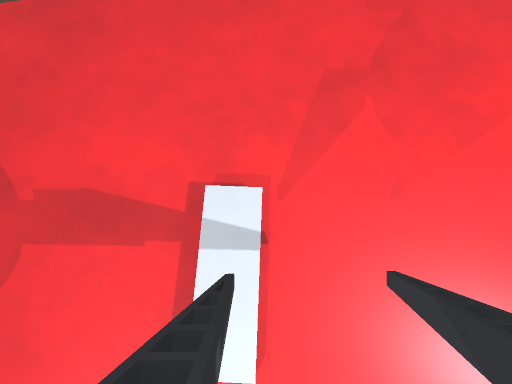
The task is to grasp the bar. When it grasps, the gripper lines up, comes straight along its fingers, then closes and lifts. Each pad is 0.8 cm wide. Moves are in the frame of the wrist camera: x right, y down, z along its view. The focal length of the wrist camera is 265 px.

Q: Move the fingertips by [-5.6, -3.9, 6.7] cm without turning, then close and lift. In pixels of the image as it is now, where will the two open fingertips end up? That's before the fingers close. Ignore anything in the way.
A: [168, 201] and [270, 199]

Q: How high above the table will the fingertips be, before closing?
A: 0.9 cm

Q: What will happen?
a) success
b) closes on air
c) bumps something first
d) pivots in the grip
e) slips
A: a

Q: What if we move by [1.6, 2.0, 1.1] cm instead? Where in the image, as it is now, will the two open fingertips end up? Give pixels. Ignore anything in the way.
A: [264, 309] and [405, 307]

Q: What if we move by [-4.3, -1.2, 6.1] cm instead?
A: [183, 236] and [288, 234]

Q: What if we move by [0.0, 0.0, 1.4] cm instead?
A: [236, 272] and [373, 269]

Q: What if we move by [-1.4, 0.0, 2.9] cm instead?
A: [215, 265] and [341, 263]

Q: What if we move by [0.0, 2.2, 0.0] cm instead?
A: [234, 323] and [386, 320]

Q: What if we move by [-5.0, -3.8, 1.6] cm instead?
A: [149, 205] and [285, 202]
